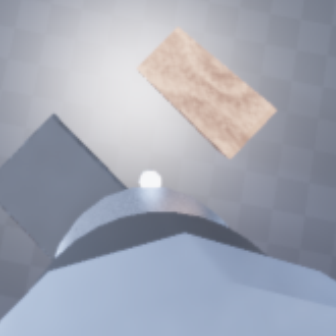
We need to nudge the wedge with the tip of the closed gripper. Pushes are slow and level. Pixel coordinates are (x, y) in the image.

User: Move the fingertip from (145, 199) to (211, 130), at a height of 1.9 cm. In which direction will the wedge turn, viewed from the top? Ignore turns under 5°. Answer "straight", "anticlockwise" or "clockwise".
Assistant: anticlockwise
